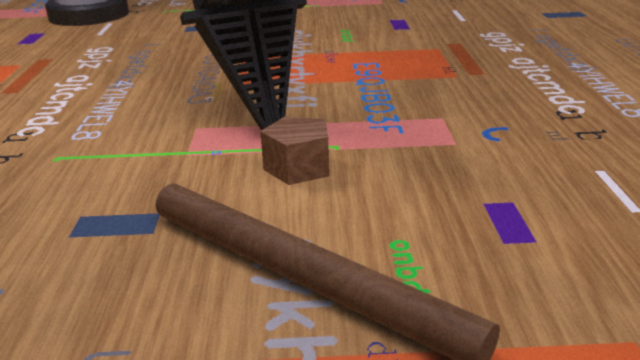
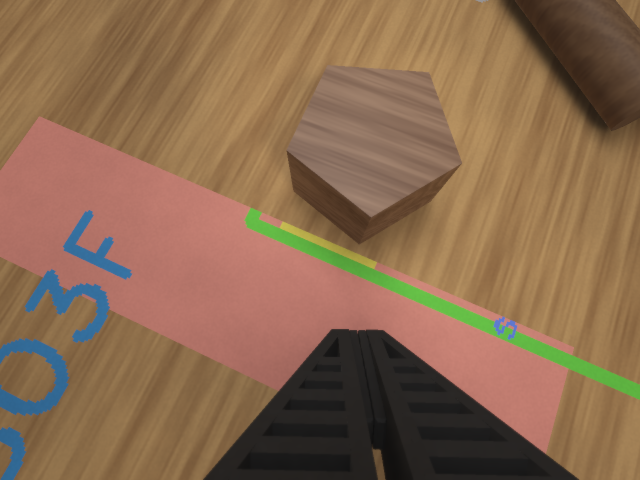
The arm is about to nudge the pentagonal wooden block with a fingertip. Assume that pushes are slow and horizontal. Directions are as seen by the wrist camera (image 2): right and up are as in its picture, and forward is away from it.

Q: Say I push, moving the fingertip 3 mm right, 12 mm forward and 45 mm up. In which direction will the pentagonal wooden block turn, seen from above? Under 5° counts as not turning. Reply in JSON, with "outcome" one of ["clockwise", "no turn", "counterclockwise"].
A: {"outcome": "no turn"}

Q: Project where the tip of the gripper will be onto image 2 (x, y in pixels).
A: [362, 174]

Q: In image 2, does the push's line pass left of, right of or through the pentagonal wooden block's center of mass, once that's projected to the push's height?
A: Through it
